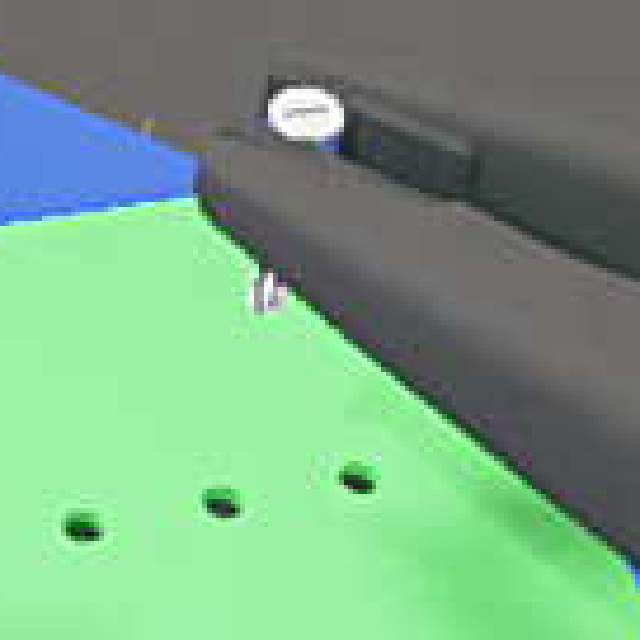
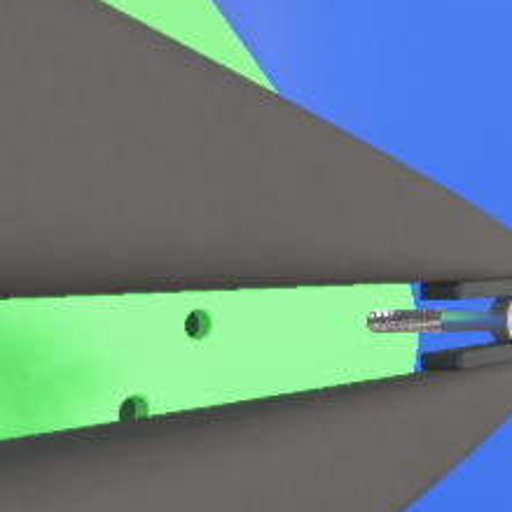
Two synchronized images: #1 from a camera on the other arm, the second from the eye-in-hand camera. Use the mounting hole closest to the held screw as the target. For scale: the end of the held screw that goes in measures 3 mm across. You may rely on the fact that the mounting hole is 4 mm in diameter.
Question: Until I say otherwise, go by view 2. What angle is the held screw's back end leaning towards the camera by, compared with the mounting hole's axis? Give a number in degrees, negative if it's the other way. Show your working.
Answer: If it were straight, the held screw would be seen about 52° from end-on
It's seen about 52° from end-on
Its back end leans 52 - 52 = 0°
Answer: 0

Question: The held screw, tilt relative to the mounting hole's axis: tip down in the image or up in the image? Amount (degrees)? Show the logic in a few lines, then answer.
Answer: Tip at [373, 321]
10 mm back along its center line: [443, 320]
If it were straight, that would be at [443, 320]
The difference has a component of 0.0 px down in the image
At about 8.2 px/mm, that's 0.0 / 8.2 = 0.0 mm
Its back end leans asin(0.0 / 10) = 0° that way
Answer: 0°

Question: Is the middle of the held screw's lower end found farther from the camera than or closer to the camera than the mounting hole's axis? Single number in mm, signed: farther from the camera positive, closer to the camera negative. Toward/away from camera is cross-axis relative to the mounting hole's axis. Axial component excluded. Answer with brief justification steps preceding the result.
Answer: View 2: tip at [373, 321], mounting hole at [198, 324]
View 1: tip at [263, 304], mounting hole at [223, 501]
Let g be the gap along the axis, d the offset away from view 2's camera, and s the offset downward in view 2
s ≈ 0.0 mm
In view 2 it looks 18.6 mm out along the axis: 0.7 g + 0.72 d = 18.6
In view 1 it looks -0.4 mm across the axis (right is positive): -0.93 d + 0.36 s = -0.4
Solving: g = 26.1 mm, d = 0.4 mm
Answer: 0.4
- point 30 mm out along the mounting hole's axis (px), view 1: [274, 275]
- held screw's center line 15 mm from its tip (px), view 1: [294, 169]
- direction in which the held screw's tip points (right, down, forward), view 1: [-0.03, 0.61, 0.79]
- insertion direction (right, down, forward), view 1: [-0.03, 0.61, 0.79]
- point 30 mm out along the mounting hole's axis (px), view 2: [396, 321]
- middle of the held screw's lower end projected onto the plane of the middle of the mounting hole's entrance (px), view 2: [201, 324]
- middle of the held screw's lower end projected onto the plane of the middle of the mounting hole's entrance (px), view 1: [220, 499]
